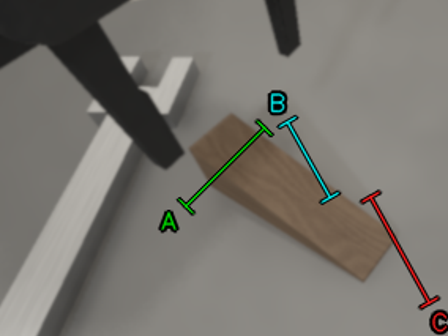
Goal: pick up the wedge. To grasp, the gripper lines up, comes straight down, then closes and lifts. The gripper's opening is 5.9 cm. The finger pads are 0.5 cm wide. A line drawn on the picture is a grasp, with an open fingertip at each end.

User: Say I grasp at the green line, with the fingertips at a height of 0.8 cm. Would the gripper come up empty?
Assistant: No.
